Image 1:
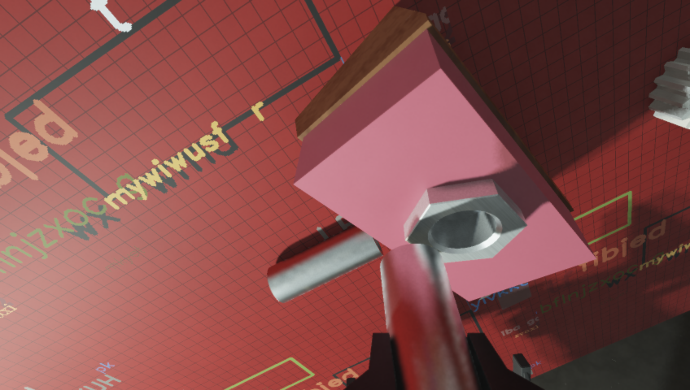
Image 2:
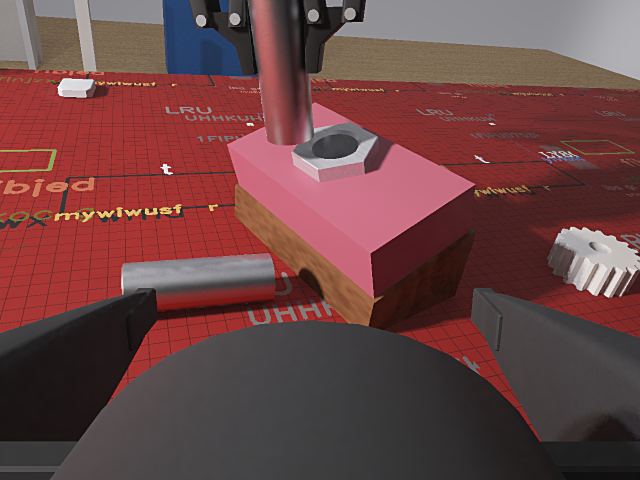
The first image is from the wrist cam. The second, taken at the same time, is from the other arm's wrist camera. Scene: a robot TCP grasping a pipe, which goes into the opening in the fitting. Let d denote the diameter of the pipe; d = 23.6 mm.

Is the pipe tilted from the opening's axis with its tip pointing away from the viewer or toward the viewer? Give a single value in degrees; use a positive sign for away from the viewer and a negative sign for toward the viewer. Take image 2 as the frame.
-8
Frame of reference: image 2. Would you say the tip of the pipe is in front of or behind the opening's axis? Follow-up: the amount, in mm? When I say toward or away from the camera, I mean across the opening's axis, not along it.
2.5 mm in front
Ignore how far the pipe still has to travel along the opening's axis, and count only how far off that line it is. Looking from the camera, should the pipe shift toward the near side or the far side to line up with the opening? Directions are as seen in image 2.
Far side
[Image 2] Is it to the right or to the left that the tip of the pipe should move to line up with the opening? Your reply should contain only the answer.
right
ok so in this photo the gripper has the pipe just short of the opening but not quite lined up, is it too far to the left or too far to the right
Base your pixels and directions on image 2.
too far to the left
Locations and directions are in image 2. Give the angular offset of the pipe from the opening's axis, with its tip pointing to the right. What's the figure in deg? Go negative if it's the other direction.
-4
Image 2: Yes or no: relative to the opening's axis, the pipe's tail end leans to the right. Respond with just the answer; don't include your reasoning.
yes
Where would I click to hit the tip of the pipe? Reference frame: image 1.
(411, 265)
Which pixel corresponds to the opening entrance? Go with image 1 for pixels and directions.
(464, 233)
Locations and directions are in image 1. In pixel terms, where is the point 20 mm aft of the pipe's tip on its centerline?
(420, 312)
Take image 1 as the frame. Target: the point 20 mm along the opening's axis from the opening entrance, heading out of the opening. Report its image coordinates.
(476, 280)
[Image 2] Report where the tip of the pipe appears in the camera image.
(290, 135)
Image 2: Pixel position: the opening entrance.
(334, 143)
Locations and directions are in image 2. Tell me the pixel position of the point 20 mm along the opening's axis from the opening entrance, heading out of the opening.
(330, 108)
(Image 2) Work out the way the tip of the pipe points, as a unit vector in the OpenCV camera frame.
[0.07, 0.81, 0.58]
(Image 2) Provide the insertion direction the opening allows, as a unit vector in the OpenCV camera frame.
[0.13, 0.72, 0.68]
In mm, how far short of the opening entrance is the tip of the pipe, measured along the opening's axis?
10.2 mm
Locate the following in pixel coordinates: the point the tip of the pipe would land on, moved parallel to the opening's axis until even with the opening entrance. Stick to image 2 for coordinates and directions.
(293, 153)
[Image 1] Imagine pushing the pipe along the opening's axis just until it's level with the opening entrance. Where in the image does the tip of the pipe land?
(408, 243)
